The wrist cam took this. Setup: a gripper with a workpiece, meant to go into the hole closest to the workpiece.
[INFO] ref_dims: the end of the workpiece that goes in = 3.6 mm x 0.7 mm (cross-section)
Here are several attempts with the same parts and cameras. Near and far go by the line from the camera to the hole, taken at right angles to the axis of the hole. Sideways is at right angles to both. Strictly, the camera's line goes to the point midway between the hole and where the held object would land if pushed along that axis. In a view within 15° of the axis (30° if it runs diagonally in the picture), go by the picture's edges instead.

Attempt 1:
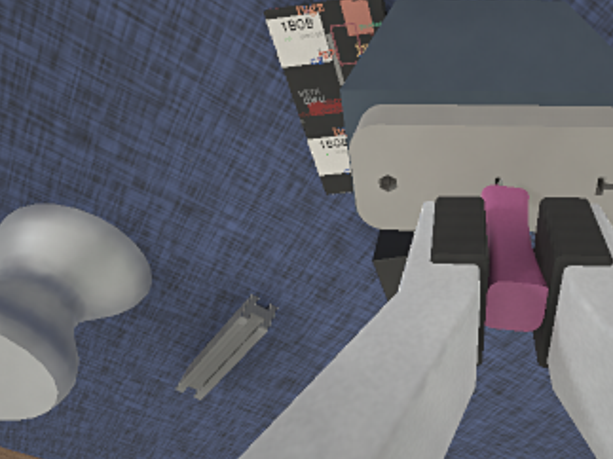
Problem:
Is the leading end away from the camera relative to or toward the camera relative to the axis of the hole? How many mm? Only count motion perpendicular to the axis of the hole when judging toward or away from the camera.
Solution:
toward, 2.0 mm

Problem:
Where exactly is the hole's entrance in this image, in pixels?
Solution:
(497, 185)

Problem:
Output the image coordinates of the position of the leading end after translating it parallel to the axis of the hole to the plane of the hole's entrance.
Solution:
(498, 177)

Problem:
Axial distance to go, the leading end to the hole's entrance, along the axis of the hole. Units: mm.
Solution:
3.3 mm

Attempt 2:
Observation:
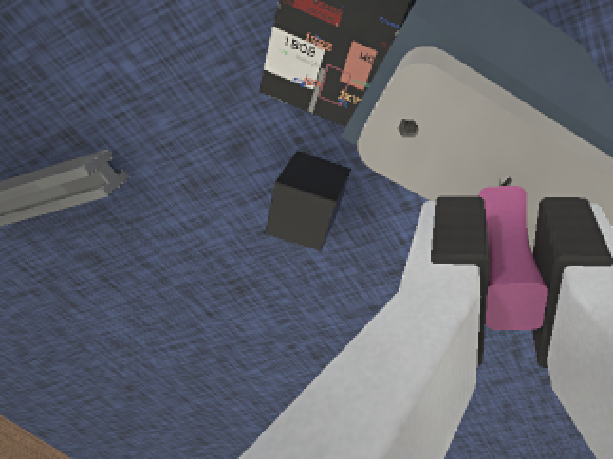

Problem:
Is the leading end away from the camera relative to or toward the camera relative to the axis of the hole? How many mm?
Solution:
toward, 1.1 mm

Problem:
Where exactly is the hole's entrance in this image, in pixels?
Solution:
(505, 184)

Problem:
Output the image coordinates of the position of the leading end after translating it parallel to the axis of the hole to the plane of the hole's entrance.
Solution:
(499, 181)

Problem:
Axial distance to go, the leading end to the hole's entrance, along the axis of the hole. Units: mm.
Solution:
1.7 mm

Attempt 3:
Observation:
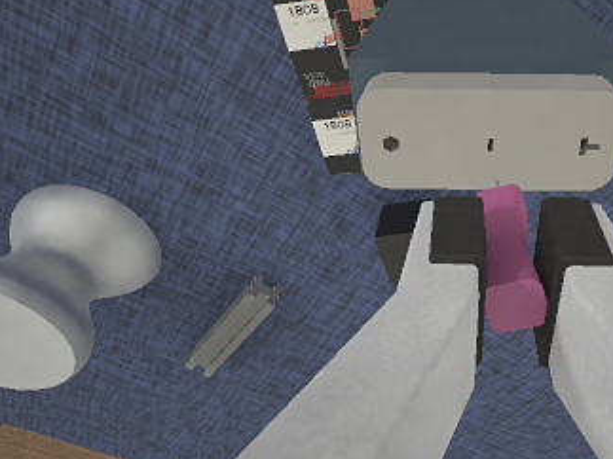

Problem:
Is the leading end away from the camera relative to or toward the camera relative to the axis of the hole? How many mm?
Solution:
away, 0.9 mm

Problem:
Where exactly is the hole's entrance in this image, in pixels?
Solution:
(490, 145)

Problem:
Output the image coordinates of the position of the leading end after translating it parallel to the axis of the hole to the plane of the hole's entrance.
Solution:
(493, 148)

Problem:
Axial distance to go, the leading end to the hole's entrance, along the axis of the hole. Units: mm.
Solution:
17.6 mm

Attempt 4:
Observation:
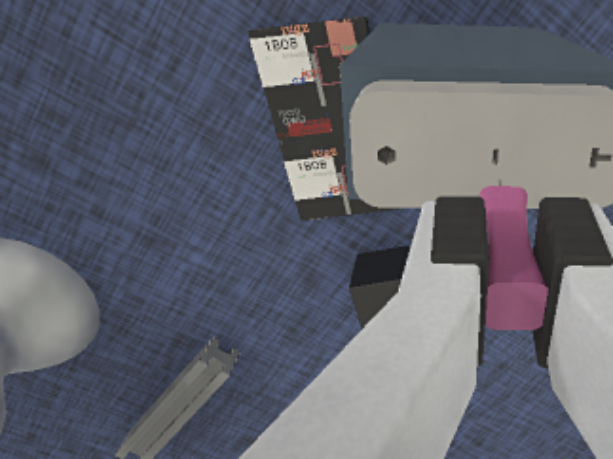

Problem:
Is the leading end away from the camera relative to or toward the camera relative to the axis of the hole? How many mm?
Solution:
away, 3.4 mm

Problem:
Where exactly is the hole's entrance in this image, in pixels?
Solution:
(495, 156)

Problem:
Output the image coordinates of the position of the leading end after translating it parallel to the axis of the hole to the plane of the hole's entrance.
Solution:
(494, 171)

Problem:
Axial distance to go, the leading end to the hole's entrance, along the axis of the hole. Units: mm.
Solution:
7.7 mm

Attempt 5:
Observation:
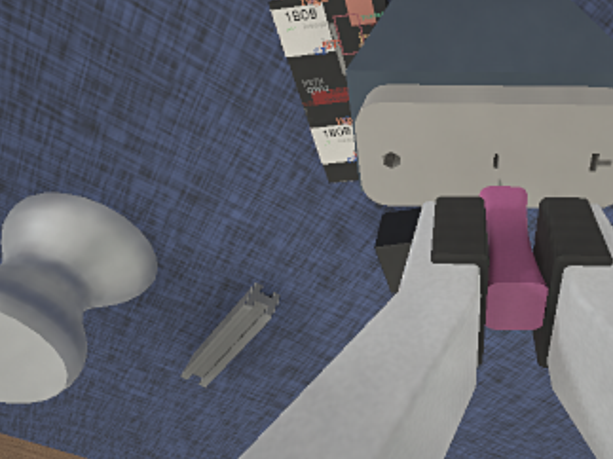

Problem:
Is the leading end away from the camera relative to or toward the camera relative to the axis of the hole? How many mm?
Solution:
0.0 mm

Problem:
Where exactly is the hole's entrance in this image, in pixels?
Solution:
(496, 161)

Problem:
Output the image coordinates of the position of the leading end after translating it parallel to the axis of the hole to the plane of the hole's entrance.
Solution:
(496, 161)

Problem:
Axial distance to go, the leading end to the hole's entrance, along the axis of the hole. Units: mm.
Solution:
10.4 mm

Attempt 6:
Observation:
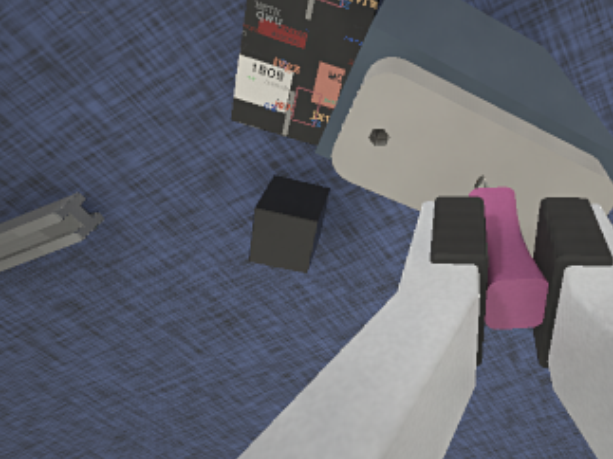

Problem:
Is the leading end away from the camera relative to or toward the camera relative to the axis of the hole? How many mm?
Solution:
toward, 1.6 mm

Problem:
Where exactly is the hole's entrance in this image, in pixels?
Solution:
(478, 182)

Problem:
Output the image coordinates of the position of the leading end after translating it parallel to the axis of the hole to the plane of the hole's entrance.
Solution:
(483, 176)

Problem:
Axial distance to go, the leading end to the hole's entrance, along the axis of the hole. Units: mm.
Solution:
5.1 mm

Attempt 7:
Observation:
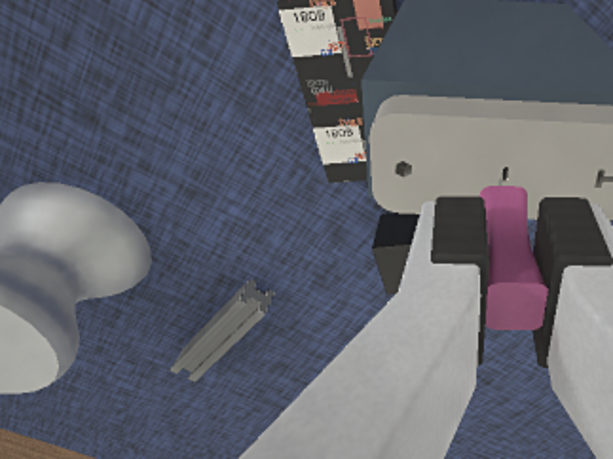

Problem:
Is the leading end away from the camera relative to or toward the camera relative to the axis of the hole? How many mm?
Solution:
toward, 4.6 mm

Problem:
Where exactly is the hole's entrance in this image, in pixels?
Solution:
(505, 174)

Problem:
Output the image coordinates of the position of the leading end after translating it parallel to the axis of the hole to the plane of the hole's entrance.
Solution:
(496, 159)

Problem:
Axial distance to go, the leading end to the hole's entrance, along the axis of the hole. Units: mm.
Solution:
11.5 mm

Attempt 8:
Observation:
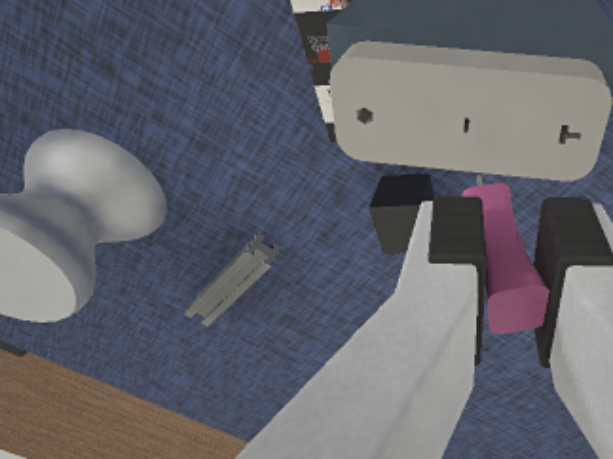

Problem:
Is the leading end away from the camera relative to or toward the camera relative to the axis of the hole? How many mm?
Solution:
away, 4.3 mm

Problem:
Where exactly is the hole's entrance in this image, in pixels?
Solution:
(466, 125)

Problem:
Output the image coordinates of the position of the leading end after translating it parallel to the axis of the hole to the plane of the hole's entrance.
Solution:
(482, 142)

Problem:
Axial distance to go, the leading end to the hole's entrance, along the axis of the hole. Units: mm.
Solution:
16.5 mm
